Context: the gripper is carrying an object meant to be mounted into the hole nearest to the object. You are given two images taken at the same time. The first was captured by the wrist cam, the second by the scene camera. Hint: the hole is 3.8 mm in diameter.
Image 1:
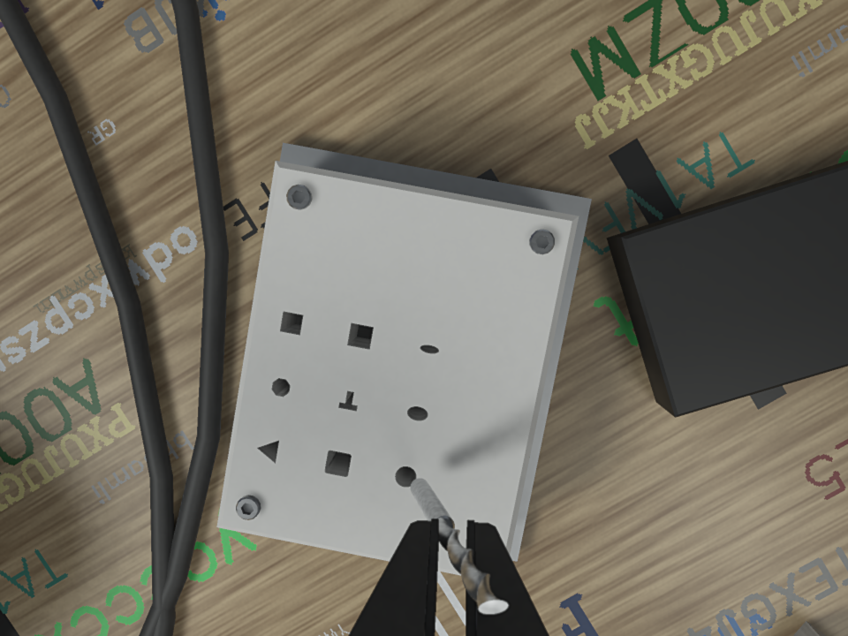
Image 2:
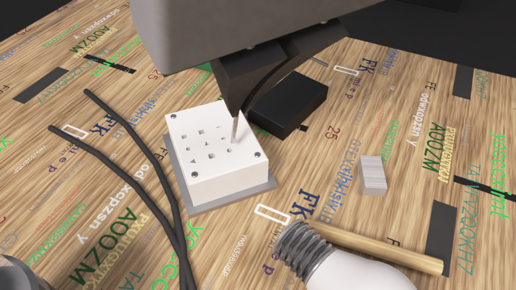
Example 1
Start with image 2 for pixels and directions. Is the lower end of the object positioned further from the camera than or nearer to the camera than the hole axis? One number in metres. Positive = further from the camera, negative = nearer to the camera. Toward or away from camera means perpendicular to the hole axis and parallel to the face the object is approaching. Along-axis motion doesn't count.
0.001
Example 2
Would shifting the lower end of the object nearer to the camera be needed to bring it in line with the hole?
yes
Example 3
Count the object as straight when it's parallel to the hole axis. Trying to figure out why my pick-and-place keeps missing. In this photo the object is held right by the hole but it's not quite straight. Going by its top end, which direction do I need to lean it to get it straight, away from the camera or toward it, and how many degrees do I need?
Toward the camera, 9°
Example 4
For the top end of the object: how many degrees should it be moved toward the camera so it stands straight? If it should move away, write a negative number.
+9°
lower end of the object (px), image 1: [419, 487]
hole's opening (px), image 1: [405, 476]
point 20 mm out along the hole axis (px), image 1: [396, 517]
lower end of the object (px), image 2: [232, 142]
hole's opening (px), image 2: [229, 150]
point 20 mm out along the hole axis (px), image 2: [227, 129]
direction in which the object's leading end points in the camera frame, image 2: [-0.15, 0.77, 0.62]
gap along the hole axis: 0.006 m
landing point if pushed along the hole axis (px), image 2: [233, 148]
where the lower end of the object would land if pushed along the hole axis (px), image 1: [421, 476]
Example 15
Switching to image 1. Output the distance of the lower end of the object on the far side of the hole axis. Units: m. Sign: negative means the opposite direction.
-0.001
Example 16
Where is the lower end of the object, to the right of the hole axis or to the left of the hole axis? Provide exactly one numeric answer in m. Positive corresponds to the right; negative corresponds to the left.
0.003
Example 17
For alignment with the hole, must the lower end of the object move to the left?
yes
